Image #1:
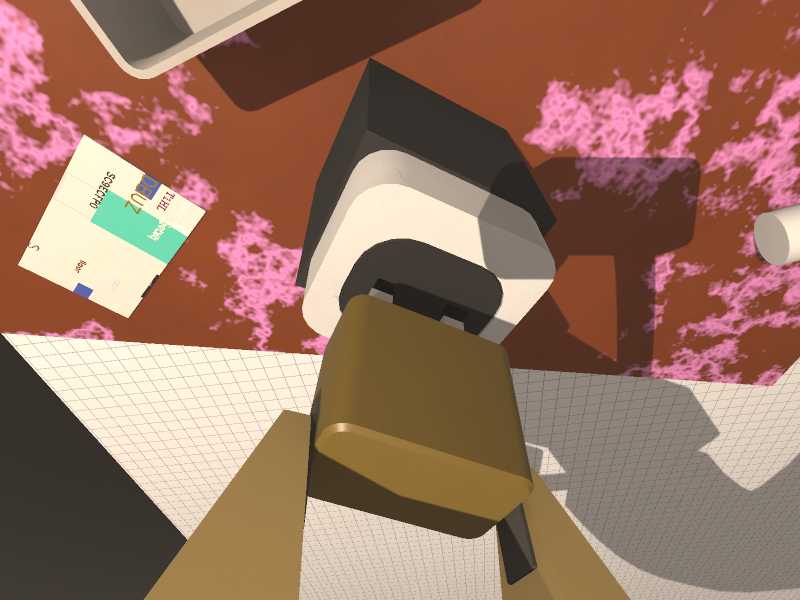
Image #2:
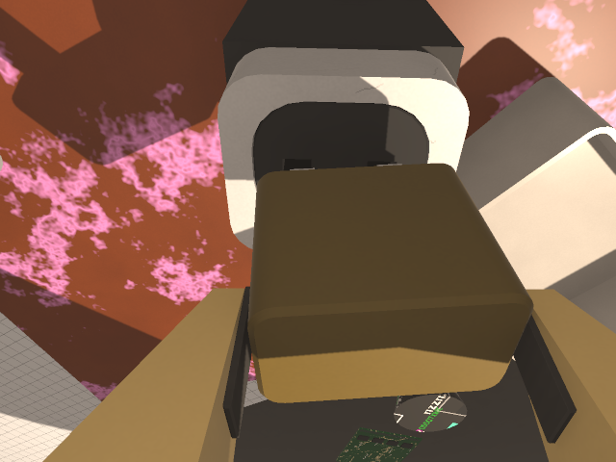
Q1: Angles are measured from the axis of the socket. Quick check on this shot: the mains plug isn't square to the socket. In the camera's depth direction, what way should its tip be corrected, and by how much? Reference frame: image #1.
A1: Toward the camera, 3°
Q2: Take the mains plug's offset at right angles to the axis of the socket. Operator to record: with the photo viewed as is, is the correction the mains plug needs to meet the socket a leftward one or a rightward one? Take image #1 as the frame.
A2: Rightward
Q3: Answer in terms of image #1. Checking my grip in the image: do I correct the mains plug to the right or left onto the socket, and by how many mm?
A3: Right, 2 mm
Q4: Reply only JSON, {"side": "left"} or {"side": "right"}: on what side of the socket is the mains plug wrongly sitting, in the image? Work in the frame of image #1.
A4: {"side": "left"}
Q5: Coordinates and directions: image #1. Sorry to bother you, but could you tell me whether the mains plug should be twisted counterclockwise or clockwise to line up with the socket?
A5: Clockwise
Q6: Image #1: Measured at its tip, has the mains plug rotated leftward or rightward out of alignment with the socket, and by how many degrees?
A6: Rightward, 4°
